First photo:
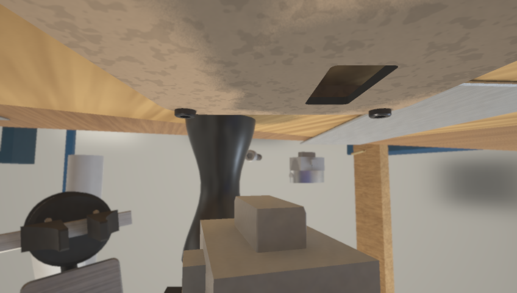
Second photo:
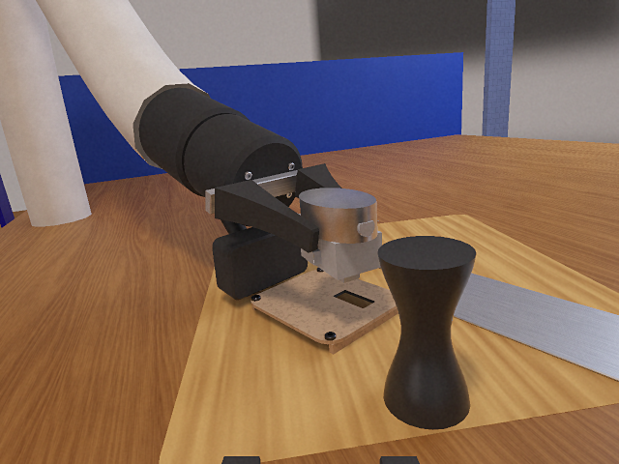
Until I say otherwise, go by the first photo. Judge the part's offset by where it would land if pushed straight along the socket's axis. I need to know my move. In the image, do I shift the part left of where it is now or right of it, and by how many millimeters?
Right of it, 18 mm

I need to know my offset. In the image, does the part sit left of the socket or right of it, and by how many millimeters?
Left of it, 18 mm

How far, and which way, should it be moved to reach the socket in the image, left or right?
18 mm right

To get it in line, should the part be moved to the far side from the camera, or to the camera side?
To the camera side, 4 mm.

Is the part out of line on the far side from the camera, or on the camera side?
On the far side from the camera, 4 mm.
